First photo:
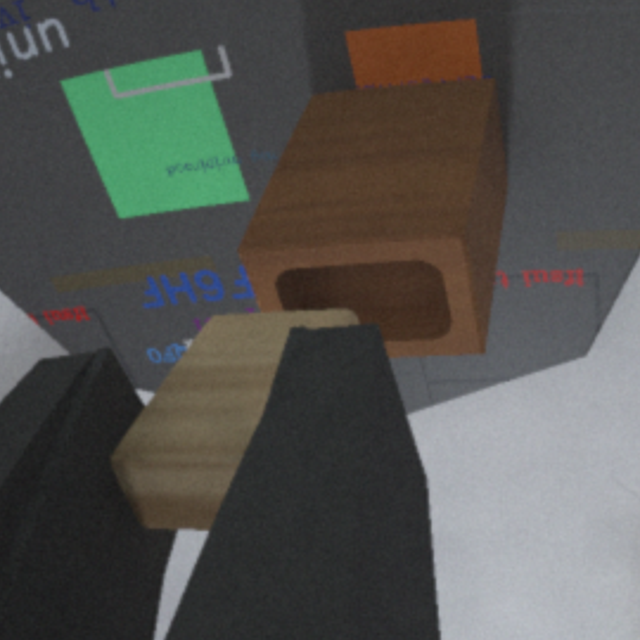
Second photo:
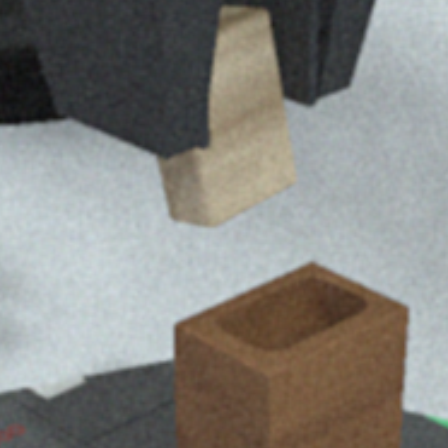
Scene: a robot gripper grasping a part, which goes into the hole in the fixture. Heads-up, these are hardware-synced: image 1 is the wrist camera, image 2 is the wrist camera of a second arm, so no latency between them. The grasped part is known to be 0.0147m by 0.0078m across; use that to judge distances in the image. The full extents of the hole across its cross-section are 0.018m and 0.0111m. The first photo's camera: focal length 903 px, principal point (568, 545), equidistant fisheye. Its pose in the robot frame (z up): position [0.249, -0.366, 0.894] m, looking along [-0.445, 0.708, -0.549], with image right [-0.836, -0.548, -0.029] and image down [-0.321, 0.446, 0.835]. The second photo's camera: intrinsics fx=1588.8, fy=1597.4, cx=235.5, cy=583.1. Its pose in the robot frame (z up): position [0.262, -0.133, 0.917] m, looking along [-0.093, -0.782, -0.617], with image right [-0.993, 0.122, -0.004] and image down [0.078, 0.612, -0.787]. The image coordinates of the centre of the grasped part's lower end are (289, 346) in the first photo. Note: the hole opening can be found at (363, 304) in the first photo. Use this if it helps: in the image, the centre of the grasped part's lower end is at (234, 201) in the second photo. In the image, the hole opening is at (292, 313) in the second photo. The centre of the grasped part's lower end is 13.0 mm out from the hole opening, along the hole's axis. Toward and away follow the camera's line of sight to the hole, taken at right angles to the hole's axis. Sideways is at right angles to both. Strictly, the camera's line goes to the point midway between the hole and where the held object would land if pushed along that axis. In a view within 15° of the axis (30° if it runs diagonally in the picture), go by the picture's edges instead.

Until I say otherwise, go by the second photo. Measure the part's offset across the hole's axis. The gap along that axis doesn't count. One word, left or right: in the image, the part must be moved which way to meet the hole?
right
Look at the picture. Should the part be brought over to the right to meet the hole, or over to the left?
right
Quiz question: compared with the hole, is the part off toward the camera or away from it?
Away from it
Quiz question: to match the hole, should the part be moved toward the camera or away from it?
Toward it
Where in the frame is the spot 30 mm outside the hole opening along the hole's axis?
(297, 65)
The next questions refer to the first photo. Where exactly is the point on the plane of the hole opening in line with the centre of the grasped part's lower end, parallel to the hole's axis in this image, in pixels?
(320, 256)
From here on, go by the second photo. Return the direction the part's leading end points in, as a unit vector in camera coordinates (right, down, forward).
[0.19, 0.82, 0.54]
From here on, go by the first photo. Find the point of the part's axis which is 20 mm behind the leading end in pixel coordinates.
(200, 497)
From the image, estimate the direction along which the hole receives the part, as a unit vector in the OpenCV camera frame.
[0.03, -0.84, 0.55]
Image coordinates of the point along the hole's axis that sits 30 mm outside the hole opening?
(303, 546)
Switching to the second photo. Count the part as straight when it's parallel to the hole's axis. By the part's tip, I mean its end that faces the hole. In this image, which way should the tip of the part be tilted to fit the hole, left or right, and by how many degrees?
Left, 10.9 degrees
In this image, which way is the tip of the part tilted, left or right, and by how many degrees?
Right, 10.9 degrees
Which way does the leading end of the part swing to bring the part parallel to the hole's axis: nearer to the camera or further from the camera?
further
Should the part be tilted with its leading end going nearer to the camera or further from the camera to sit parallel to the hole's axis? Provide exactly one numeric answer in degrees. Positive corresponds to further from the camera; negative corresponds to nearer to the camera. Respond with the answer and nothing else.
4.5
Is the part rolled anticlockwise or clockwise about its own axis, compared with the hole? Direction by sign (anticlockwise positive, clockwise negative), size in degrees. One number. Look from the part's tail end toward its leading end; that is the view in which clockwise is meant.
1.4
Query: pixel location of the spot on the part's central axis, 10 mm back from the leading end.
(217, 117)
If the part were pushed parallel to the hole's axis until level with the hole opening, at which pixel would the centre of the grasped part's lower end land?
(235, 301)
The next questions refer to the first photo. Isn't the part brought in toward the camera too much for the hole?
Yes
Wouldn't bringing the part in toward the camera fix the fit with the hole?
No
